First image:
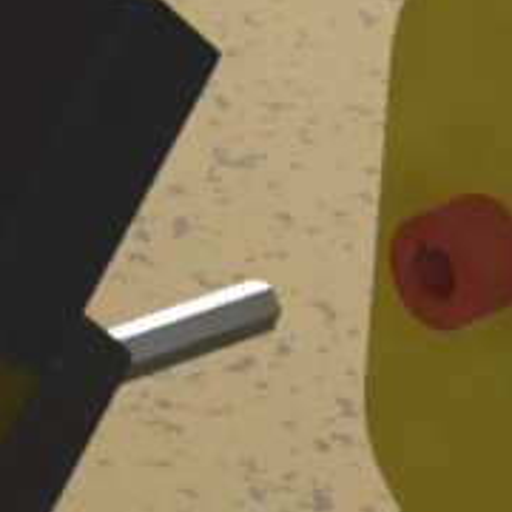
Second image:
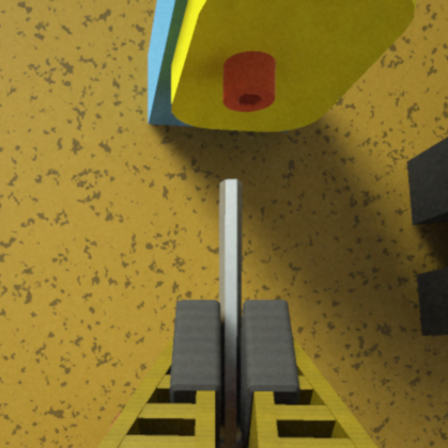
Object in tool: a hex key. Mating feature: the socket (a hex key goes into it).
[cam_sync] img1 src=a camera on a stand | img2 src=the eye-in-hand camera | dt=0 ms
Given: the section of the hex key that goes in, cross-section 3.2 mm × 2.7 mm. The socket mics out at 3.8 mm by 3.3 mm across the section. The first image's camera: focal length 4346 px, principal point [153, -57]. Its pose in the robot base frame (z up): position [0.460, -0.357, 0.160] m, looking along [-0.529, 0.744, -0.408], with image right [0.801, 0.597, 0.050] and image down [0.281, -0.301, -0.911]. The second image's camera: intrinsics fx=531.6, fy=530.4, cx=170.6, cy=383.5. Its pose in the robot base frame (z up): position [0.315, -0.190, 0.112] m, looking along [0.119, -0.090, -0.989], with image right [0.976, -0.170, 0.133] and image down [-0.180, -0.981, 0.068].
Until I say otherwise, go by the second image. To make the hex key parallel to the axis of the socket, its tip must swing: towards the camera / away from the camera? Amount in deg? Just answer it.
Towards, 3 degrees
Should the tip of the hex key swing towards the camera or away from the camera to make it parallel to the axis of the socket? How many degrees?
Towards, 3 degrees
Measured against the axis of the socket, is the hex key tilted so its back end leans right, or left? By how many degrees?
Right, 1 degree
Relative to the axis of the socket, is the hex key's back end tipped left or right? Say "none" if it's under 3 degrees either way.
none
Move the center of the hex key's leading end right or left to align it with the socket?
Right
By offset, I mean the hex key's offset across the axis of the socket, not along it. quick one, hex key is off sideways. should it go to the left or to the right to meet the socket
to the right
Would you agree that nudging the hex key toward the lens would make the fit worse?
Yes
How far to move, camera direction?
1.3 mm away from the camera.
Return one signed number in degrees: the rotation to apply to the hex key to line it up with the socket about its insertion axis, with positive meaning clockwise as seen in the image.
12
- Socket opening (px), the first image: [432, 273]
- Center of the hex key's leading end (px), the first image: [265, 304]
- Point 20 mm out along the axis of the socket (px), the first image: [190, 377]
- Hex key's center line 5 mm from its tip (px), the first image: [203, 326]
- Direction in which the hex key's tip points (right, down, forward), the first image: [0.73, -0.19, 0.66]
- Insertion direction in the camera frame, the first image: [0.73, -0.25, 0.64]
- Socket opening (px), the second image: [248, 100]
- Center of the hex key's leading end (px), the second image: [230, 182]
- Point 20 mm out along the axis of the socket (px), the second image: [246, 245]
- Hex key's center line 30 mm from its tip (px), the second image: [230, 396]
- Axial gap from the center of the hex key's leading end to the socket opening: 0.0115 m
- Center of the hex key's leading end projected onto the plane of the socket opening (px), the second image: [231, 97]
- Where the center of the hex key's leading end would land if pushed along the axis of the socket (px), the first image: [401, 247]
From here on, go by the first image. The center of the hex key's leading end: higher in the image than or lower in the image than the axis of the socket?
Higher
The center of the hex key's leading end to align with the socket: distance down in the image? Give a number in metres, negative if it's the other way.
0.0022
